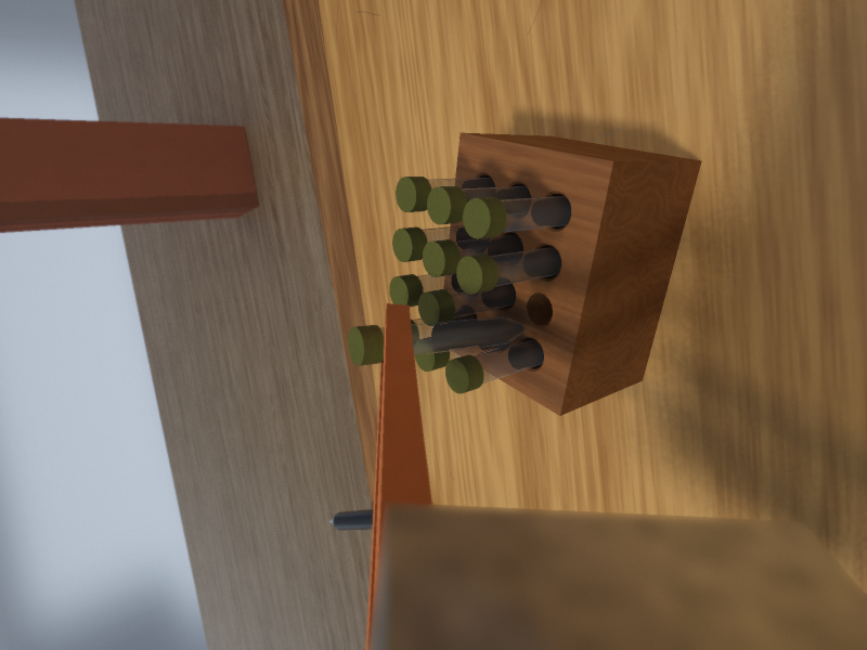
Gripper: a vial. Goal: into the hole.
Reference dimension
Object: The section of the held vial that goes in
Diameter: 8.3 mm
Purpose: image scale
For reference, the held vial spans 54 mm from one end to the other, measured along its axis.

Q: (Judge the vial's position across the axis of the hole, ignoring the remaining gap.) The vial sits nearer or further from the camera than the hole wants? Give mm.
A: Further, 2.8 mm.
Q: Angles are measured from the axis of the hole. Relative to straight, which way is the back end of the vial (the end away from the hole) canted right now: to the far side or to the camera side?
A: Far side
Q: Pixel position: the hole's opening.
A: (537, 309)
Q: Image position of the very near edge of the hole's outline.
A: (550, 306)
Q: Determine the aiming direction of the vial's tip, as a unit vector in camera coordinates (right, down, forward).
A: [0.86, -0.08, 0.51]
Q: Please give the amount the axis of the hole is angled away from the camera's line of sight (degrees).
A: 42
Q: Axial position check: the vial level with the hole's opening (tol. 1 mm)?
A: No
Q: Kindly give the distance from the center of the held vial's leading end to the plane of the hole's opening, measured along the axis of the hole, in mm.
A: 4.9
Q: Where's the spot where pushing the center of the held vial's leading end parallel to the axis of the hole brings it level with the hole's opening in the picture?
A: (534, 325)
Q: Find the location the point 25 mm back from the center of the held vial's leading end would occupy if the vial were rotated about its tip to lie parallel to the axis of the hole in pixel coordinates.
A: (461, 344)
